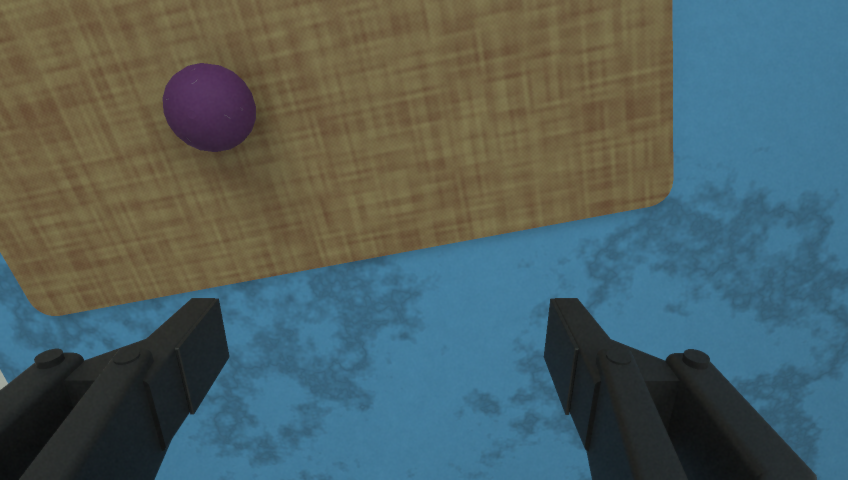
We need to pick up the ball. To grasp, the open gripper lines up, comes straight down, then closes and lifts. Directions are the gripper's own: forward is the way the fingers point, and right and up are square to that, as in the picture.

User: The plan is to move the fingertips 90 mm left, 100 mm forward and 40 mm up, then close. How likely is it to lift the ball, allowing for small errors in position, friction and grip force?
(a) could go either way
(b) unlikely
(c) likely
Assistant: b

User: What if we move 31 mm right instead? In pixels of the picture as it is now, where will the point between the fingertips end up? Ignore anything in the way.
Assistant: (507, 327)

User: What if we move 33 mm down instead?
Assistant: (389, 426)
